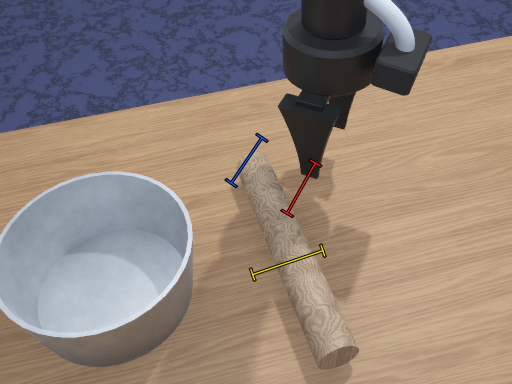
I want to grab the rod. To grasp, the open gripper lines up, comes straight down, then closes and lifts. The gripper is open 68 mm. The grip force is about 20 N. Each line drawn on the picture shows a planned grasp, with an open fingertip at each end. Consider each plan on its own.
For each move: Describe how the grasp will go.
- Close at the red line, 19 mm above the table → A finger hits the rod on the way in.
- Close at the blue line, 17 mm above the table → A finger catches its edge, and pushes it aside.
